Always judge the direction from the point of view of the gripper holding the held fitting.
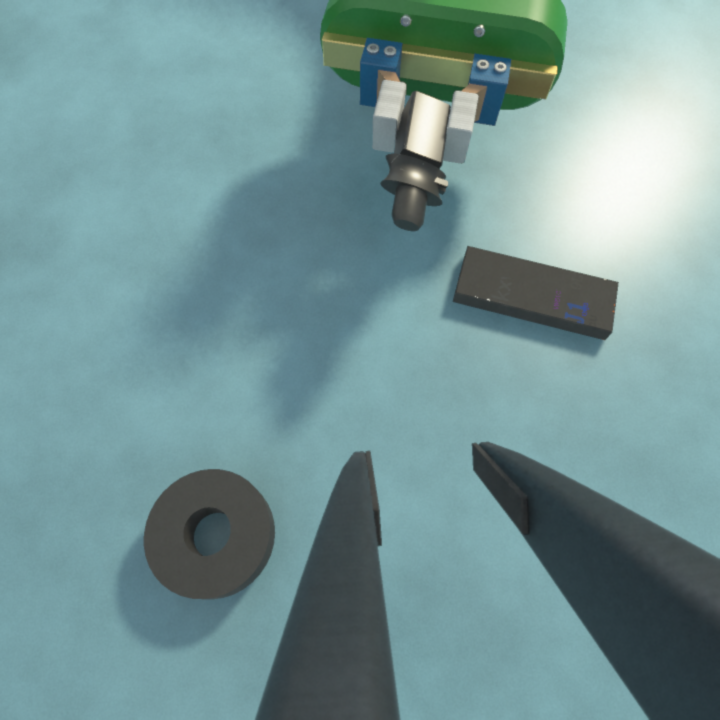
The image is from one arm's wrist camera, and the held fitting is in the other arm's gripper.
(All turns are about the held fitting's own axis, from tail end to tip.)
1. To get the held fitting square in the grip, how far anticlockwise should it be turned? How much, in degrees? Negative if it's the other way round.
-17.9
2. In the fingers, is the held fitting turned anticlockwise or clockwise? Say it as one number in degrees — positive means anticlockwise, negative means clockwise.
+17.9
